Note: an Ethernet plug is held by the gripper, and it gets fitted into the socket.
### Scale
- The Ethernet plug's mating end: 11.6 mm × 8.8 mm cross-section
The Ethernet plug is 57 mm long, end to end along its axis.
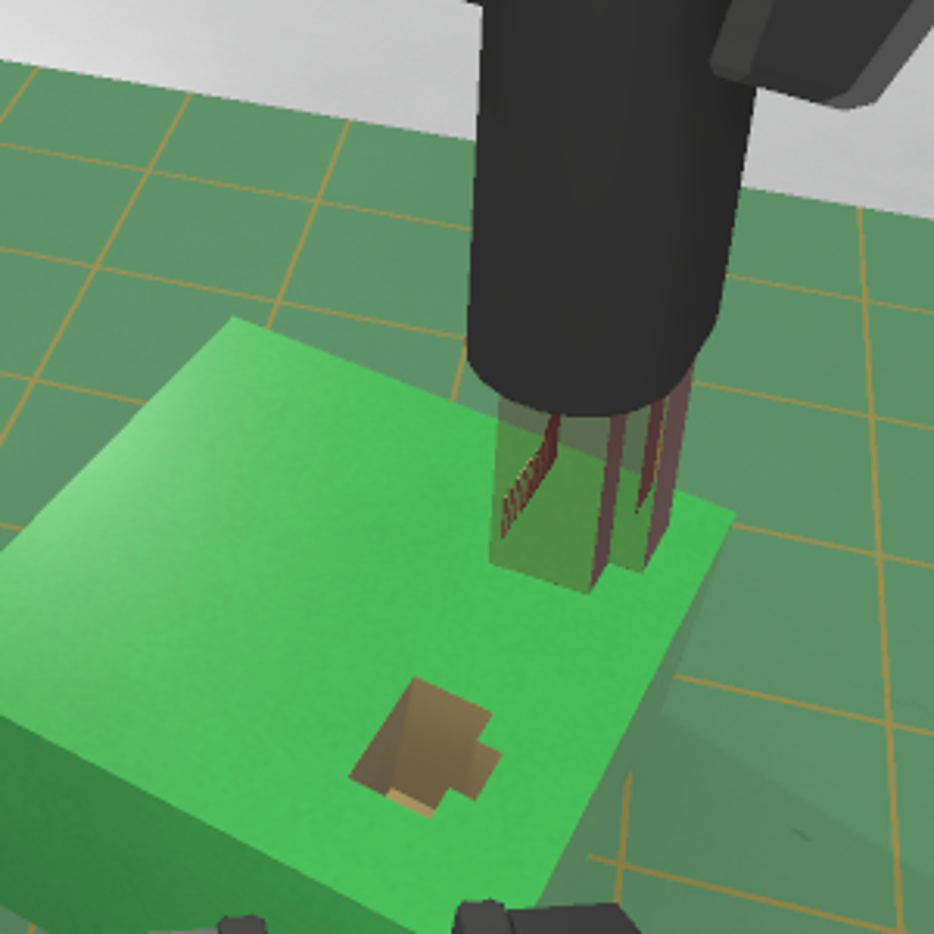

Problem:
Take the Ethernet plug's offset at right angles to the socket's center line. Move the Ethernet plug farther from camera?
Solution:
Yes
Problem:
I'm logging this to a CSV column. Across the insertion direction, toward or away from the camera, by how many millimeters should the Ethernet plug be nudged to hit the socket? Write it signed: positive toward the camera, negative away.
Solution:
-1
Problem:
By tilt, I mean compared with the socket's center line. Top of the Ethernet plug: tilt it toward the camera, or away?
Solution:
Toward
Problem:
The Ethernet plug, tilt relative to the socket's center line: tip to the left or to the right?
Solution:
right
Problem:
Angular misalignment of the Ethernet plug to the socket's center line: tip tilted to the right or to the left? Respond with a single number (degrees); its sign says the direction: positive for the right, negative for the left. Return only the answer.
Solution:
7
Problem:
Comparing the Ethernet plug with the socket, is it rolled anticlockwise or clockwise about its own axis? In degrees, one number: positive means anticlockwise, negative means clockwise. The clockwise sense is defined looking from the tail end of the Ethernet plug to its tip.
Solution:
0
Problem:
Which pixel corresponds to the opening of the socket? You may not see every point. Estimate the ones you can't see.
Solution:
(422, 744)
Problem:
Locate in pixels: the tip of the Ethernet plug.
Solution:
(571, 527)
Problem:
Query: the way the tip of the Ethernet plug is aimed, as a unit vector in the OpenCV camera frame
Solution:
[0.08, 0.76, 0.64]
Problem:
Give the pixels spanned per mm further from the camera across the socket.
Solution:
10.1
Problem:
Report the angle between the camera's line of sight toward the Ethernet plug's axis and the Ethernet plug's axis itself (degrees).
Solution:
49°
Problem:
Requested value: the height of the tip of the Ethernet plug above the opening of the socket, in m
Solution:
0.026 m
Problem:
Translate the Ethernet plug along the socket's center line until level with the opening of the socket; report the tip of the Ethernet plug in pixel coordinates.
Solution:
(500, 775)
